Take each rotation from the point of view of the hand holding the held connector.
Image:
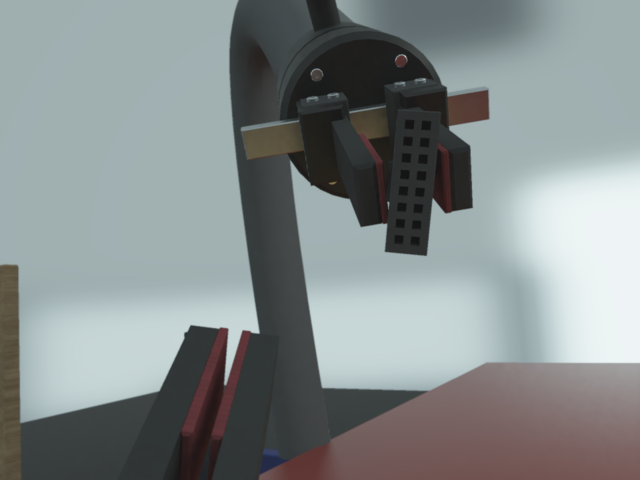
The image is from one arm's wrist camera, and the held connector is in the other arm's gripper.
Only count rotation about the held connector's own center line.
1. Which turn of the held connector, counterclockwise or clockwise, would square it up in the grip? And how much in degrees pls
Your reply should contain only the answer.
14.1 degrees clockwise

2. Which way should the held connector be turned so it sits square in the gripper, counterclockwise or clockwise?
clockwise
